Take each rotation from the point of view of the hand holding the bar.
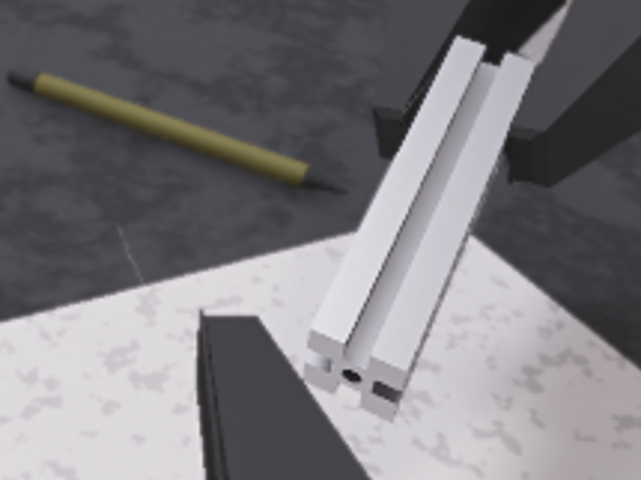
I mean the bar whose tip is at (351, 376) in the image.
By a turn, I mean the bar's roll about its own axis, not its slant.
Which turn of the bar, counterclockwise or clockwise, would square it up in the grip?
clockwise
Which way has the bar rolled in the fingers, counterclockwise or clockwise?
counterclockwise
